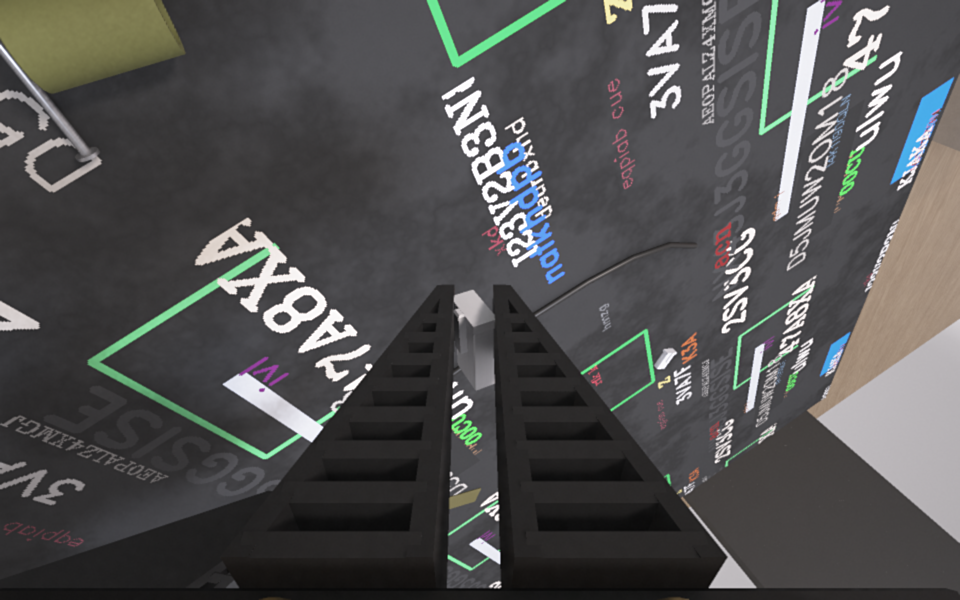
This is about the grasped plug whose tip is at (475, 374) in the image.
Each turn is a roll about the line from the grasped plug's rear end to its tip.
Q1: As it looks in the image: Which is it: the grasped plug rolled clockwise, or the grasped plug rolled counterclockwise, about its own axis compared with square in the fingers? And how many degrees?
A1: counterclockwise, 25.9 degrees
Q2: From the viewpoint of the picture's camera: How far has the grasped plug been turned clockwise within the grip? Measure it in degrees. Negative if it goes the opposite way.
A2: -25.9
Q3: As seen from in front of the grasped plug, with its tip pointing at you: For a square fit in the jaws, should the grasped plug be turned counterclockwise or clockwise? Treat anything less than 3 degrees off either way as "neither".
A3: counterclockwise
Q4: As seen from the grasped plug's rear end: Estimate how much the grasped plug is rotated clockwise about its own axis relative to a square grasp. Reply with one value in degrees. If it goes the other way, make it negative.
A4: -25.9
